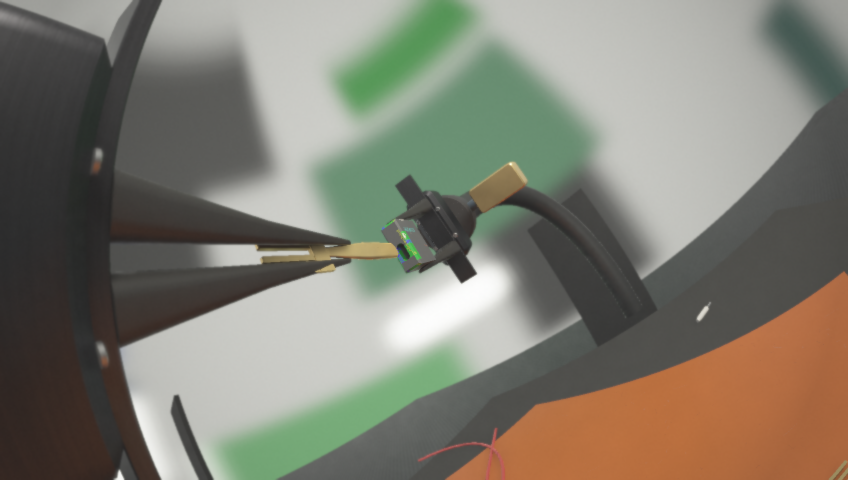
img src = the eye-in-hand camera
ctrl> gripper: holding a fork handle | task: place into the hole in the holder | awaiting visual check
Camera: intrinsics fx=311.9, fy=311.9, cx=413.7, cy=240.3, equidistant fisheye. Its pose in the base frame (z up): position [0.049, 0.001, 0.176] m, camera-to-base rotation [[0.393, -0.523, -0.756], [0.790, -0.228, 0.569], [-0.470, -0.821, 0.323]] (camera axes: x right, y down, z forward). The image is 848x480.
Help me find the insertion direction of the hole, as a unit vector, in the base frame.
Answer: [-0.56, 0.81, 0.15]

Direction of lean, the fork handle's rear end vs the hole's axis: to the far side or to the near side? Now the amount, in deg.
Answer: Far side, 1.1°

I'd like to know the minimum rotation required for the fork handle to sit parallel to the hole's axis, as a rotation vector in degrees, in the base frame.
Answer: [2, 1, 0]

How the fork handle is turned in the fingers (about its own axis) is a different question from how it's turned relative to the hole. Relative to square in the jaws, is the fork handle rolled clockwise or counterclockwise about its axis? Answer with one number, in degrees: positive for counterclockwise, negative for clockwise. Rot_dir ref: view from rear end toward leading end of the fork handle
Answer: 28.8

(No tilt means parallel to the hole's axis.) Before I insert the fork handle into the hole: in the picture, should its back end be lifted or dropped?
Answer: Dropped

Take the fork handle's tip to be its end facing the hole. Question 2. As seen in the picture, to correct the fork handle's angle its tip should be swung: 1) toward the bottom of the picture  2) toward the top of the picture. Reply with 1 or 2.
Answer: 2

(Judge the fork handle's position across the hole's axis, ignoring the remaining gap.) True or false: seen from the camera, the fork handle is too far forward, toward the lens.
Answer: True

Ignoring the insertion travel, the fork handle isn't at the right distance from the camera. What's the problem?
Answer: It's too close to the camera.

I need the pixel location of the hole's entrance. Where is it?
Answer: (403, 251)

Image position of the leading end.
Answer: (395, 250)

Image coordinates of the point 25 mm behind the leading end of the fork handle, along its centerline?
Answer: (376, 250)

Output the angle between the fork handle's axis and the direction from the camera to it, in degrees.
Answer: 25.1°

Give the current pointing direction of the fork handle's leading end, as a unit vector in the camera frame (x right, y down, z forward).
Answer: [0.37, 0.02, 0.93]

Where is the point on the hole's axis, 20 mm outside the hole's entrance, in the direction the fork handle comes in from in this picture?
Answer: (391, 253)

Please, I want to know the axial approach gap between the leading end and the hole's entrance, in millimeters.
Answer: 17 mm

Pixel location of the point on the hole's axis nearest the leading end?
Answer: (393, 253)

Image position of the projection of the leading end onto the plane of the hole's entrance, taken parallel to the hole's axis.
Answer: (405, 249)

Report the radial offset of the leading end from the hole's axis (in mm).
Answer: 2 mm
